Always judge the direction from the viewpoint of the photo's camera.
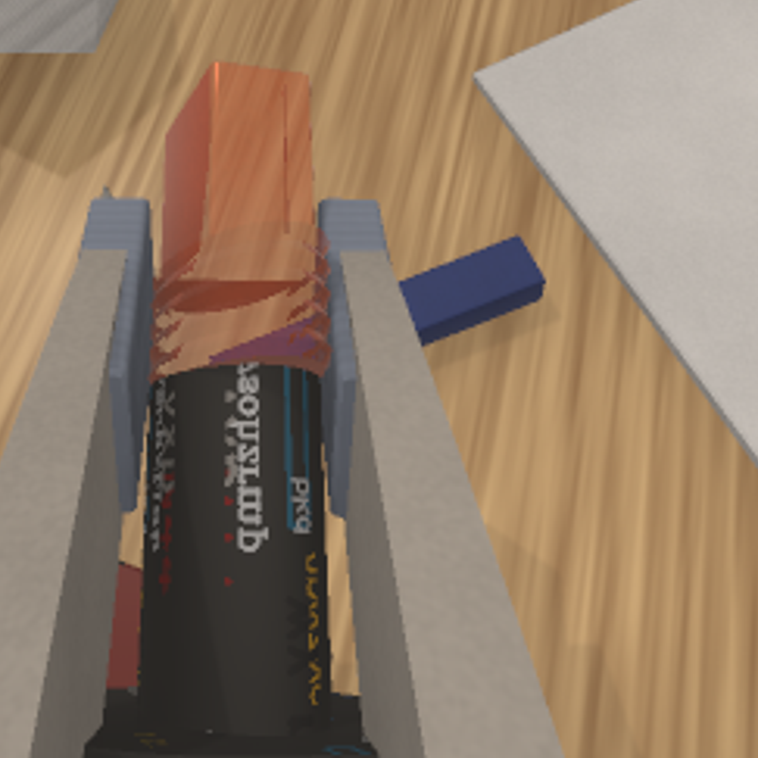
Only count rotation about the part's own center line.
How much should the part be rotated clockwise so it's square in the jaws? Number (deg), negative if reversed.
-17

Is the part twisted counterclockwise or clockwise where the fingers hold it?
Clockwise
